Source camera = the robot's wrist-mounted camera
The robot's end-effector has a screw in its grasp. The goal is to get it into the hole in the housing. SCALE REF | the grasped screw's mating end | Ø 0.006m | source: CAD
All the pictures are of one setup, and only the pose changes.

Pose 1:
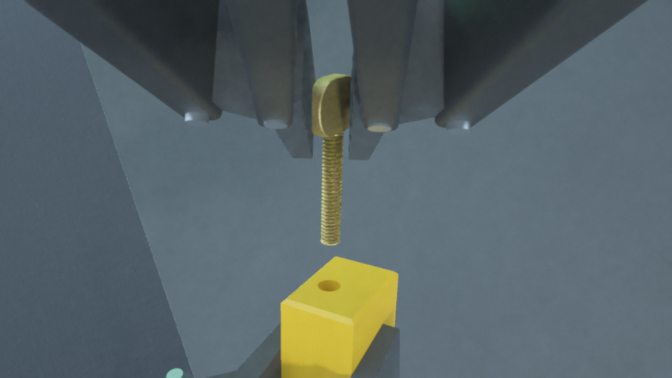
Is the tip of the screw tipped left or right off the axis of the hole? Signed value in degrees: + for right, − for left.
0
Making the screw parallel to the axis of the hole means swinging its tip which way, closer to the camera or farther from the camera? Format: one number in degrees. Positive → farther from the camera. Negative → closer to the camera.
0
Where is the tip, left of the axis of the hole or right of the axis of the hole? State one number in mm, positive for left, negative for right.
0.0
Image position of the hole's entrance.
(329, 285)
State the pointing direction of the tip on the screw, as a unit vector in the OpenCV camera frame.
[-0.03, 0.94, 0.34]
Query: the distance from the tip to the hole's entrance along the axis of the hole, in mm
14.6

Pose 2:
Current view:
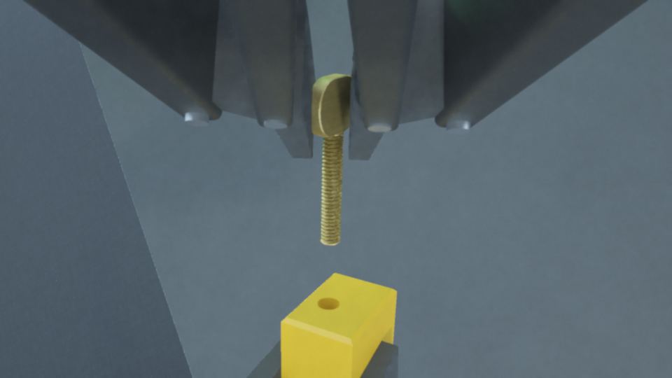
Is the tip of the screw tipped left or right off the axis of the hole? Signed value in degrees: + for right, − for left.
0
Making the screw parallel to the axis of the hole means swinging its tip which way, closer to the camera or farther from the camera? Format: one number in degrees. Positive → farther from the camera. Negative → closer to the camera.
0
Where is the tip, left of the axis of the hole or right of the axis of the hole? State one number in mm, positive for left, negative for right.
0.0
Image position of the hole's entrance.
(328, 303)
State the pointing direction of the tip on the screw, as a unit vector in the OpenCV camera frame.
[-0.03, 0.94, 0.34]
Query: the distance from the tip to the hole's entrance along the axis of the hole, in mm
21.1

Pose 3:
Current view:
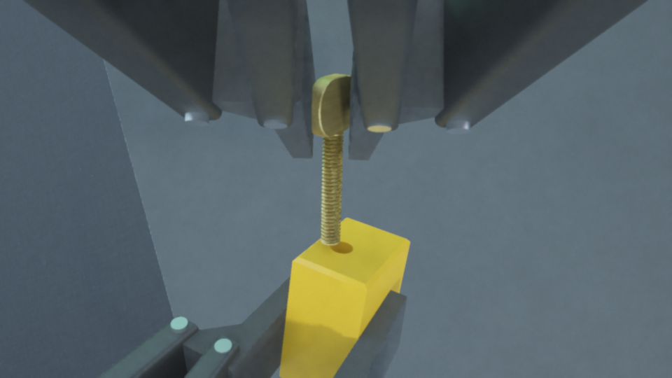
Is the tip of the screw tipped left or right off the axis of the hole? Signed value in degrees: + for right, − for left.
6
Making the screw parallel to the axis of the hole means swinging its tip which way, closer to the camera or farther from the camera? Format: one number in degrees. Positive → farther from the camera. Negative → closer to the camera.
4
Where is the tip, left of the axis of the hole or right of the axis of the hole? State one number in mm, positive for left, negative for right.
3.6
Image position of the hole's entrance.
(341, 247)
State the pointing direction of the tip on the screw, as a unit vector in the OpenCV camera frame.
[-0.03, 0.94, 0.34]
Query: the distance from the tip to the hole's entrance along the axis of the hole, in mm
1.8

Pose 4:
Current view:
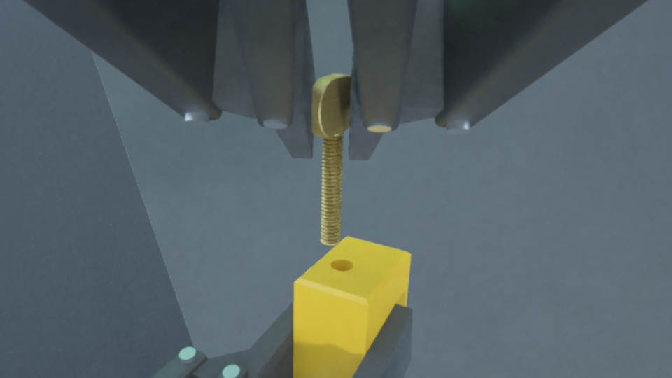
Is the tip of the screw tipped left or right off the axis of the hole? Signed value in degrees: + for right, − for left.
0
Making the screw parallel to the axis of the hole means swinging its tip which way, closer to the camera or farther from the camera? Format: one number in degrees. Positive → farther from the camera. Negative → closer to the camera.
2
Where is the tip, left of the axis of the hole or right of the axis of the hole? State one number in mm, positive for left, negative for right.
3.8
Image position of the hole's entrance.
(342, 265)
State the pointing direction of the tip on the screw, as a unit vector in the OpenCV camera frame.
[-0.03, 0.94, 0.34]
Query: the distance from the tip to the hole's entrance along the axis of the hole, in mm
7.9
